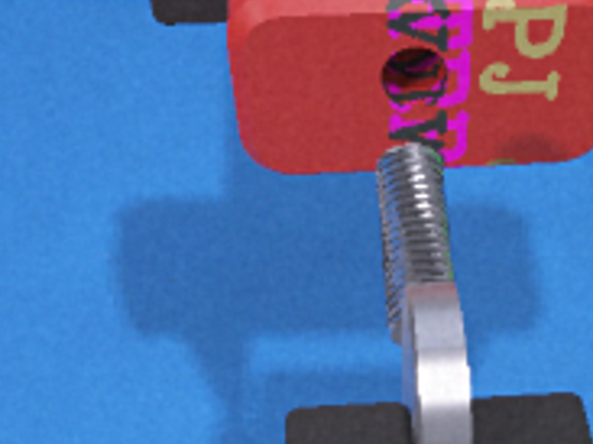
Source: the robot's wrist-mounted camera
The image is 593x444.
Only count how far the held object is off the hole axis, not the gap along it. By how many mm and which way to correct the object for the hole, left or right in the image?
1 mm right
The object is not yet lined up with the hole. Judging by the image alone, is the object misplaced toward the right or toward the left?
Toward the left
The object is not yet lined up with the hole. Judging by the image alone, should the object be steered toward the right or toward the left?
Toward the right
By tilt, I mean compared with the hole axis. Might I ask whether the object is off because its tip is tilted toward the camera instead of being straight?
Yes
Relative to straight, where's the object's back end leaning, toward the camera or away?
It's leaning away from the camera.
